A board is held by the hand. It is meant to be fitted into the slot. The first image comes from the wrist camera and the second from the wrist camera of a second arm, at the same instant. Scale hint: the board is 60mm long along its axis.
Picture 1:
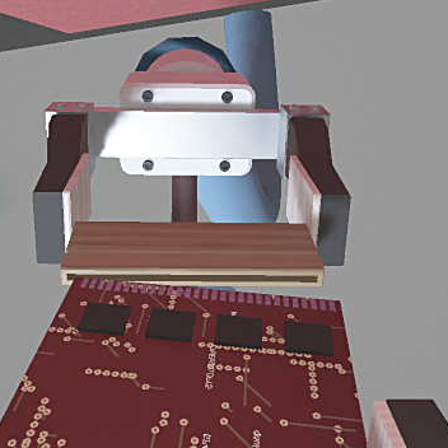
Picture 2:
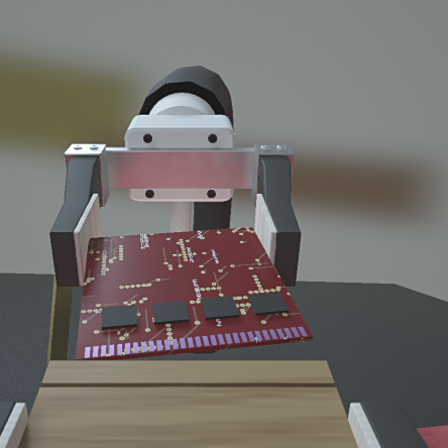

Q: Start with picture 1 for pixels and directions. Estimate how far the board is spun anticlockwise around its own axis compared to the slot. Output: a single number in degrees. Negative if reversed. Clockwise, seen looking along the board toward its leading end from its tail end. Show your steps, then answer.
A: Across its leading end, its midline runs from [79, 279] to [335, 302]
Matched to the slot, that would run from [79, 279] to [335, 302]
So it's rolled about 0°
=> 0

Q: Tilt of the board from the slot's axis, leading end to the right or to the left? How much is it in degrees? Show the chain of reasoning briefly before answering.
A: Leading end at [204, 290]
30 mm back along its center line: [188, 391]
If it were straight, that would be at [210, 392]
The difference has a component of 22.6 px to the left
At about 5.51 px/mm, that's 22.6 / 5.51 = 4.1 mm
Its tail end leans asin(4.1 / 30) = 8° that way, so its leading end points to the right
=> 8° right

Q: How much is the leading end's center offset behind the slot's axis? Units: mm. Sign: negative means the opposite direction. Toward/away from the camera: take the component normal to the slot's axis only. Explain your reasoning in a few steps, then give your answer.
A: Leading end at [204, 290], slot at [192, 278]
Gap along the axis ≈ 8.0 mm
Pushed straight in, it lands at [203, 270]
Its miss has a component of 6.9 px toward the viewer
Scale that way ≈ 3.45 px/mm
Offset = 6.9 / 3.45 = 2.0 mm
=> -2.0

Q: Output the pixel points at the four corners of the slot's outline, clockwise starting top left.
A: [69, 273], [315, 275], [314, 282], [69, 280]

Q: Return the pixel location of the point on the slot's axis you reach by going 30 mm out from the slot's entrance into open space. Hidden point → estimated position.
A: [196, 369]

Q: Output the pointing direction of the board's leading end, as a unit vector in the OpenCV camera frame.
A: [0.12, -0.38, 0.91]

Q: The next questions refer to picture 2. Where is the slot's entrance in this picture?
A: [188, 367]

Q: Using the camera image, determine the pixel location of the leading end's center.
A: [197, 350]

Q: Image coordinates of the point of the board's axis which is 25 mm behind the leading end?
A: [184, 291]

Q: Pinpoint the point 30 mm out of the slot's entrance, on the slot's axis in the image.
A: [188, 290]

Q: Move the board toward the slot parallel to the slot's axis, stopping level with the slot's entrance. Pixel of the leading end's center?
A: [198, 374]
